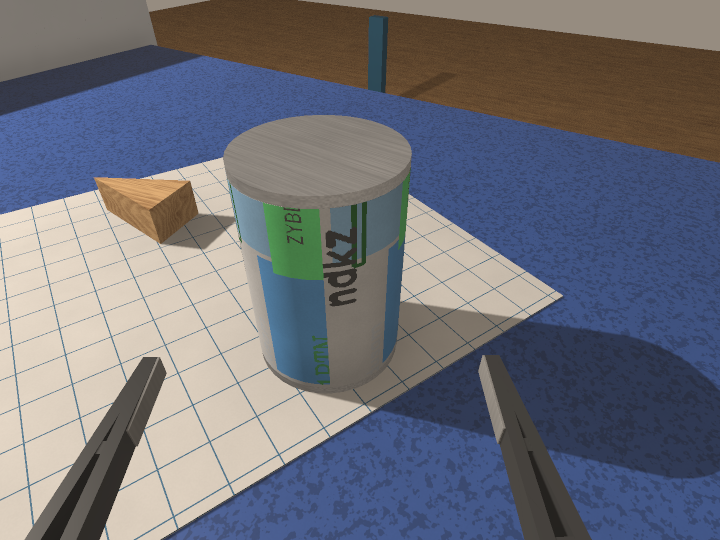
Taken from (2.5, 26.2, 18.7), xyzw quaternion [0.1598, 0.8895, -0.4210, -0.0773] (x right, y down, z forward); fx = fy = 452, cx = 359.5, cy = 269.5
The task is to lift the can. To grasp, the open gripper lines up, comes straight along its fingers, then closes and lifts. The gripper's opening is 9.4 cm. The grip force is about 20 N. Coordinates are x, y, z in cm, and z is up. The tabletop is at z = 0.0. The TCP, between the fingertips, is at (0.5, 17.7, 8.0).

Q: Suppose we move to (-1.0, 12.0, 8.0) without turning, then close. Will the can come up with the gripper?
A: No
